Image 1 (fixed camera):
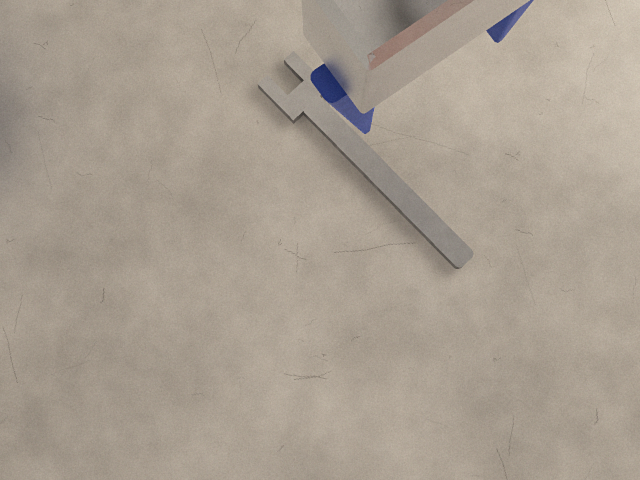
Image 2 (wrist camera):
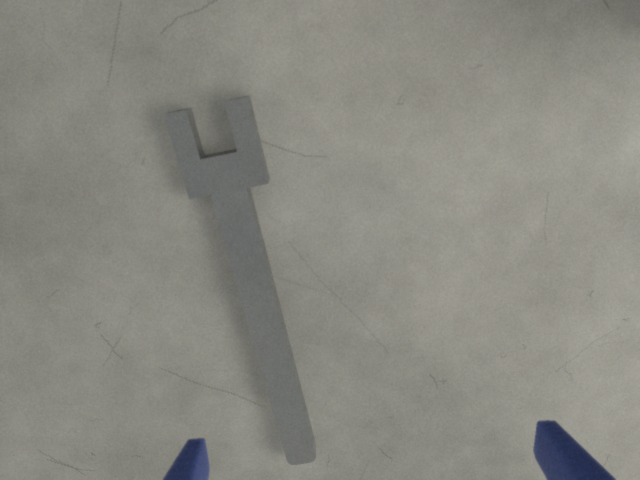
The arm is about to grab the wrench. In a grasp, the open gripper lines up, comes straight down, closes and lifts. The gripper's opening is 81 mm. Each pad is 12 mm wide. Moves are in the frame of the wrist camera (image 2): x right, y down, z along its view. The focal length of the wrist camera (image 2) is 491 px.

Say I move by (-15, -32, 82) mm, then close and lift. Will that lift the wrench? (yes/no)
yes
